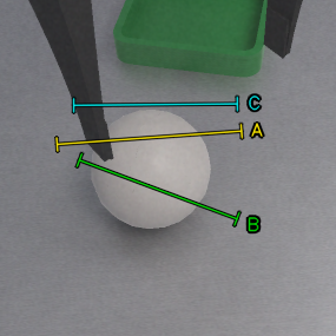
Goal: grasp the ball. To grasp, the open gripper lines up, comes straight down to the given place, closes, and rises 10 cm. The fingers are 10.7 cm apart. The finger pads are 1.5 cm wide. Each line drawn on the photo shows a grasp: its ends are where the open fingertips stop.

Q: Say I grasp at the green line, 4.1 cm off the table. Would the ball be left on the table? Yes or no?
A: No
